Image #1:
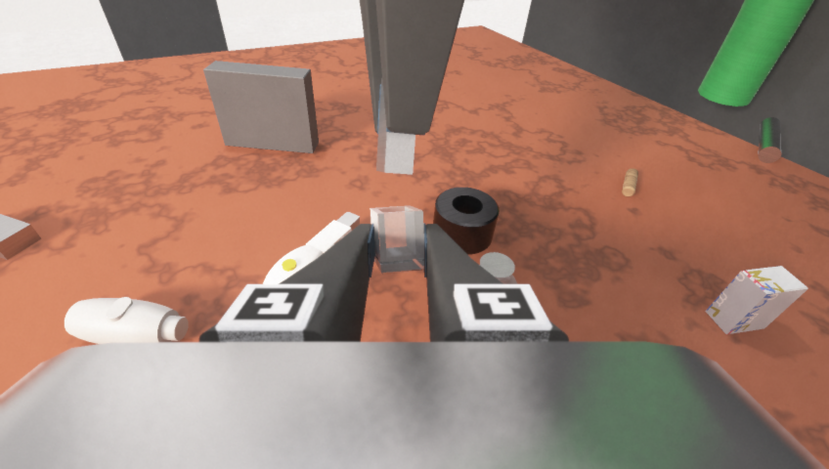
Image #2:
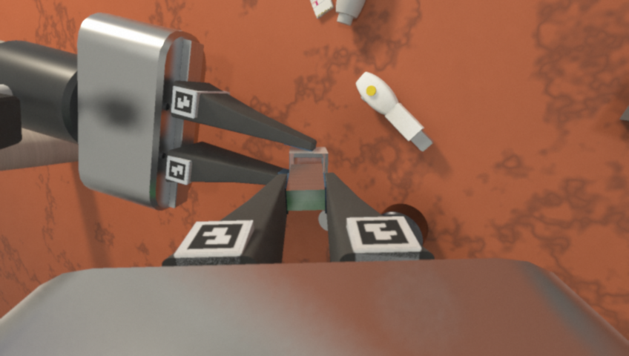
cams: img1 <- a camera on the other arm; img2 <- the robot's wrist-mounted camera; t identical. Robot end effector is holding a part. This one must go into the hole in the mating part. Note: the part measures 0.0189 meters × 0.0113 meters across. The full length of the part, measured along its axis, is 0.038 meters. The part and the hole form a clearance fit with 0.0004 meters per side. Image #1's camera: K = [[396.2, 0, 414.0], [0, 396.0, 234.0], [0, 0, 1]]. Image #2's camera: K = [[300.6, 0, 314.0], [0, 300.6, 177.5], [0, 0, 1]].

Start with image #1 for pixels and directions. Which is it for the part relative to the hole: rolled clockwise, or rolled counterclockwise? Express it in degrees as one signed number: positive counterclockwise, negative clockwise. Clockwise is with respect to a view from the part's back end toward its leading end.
3

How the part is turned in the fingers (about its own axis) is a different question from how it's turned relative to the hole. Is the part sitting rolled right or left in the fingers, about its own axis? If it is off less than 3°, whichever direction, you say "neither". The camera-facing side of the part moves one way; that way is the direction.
neither

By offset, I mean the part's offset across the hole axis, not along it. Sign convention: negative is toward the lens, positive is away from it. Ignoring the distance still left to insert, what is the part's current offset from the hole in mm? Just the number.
-1.6

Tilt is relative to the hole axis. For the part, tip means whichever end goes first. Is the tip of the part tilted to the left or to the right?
The tip is tilted to the left.

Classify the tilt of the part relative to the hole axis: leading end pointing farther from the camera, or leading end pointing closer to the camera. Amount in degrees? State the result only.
1° farther
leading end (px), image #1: (393, 172)
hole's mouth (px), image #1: (394, 209)
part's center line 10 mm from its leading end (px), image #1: (395, 147)
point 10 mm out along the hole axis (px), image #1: (393, 185)
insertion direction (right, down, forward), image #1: [0.05, 0.99, 0.16]
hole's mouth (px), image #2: (308, 166)
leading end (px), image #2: (307, 172)
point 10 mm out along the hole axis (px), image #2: (309, 170)
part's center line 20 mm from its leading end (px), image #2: (306, 185)
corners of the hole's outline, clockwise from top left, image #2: (293, 157), (323, 157), (323, 175), (293, 175)
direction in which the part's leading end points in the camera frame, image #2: [-0.01, -0.38, 0.92]
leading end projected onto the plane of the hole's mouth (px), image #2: (306, 166)
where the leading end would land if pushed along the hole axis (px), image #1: (395, 209)

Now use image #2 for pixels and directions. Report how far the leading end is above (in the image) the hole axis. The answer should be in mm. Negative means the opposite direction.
0.0
